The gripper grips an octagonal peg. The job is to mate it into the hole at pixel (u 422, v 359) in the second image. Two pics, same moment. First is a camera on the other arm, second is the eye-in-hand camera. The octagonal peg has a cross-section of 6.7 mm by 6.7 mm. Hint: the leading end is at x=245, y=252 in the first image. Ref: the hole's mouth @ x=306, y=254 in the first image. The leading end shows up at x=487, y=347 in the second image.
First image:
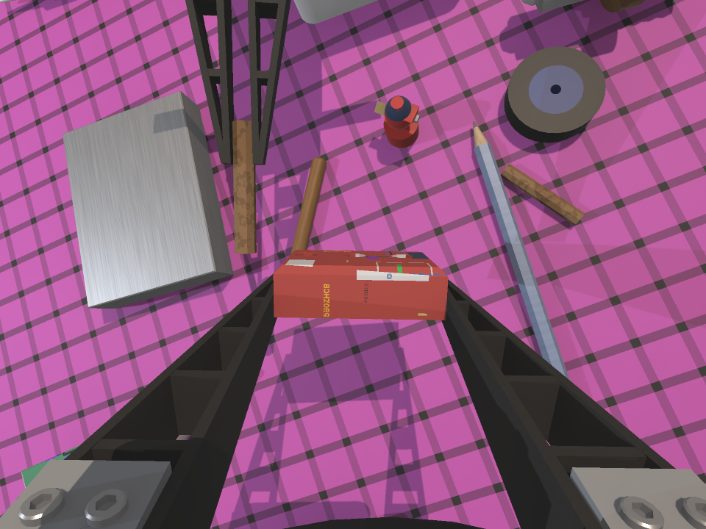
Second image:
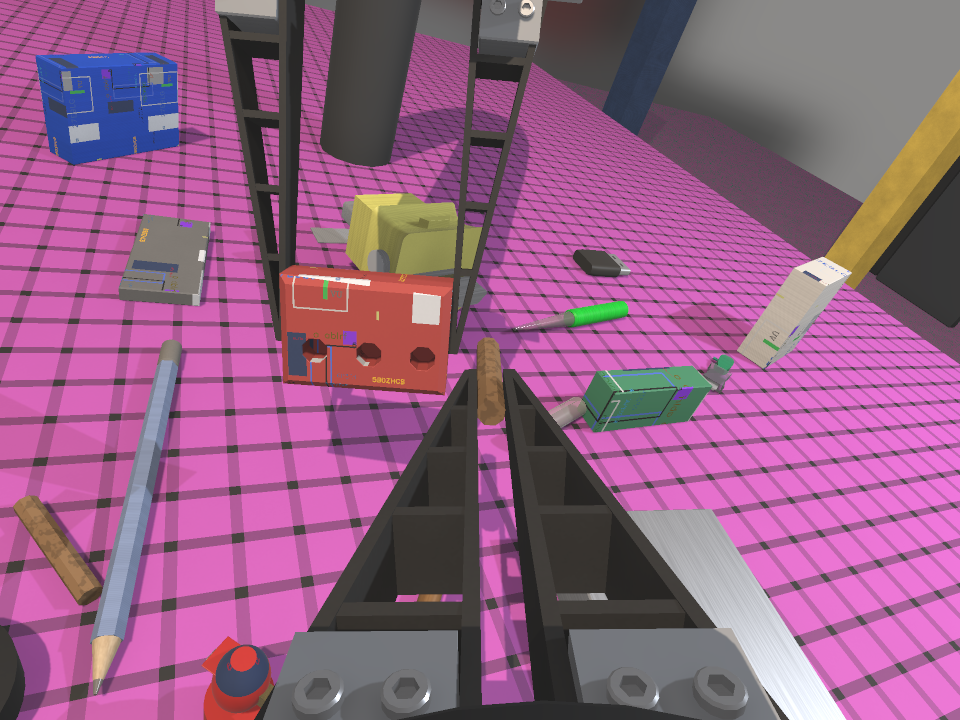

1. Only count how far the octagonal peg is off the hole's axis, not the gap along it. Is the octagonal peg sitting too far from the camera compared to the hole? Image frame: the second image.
No
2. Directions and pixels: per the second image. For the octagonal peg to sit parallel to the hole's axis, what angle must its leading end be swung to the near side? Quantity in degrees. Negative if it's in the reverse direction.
-3
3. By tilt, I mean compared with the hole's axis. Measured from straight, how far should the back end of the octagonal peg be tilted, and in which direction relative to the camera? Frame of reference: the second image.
3°, toward the camera
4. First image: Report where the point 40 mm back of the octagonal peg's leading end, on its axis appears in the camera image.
x=243, y=130
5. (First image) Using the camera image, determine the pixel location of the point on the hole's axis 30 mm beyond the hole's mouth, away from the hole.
x=306, y=166
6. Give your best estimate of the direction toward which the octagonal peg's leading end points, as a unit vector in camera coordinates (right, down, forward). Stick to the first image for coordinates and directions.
[-0.02, 0.99, 0.13]
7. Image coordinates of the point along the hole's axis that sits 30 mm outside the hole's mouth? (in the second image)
x=413, y=398
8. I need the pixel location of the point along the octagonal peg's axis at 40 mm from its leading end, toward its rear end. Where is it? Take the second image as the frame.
x=490, y=408
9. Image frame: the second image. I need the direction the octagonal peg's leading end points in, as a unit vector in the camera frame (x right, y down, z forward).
[0.00, -0.39, 0.92]
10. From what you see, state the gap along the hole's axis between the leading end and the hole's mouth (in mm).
1.1 mm
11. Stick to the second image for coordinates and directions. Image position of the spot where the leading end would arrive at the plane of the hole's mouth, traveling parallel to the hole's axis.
x=487, y=346
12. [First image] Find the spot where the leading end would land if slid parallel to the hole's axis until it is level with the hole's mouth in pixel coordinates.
x=245, y=256
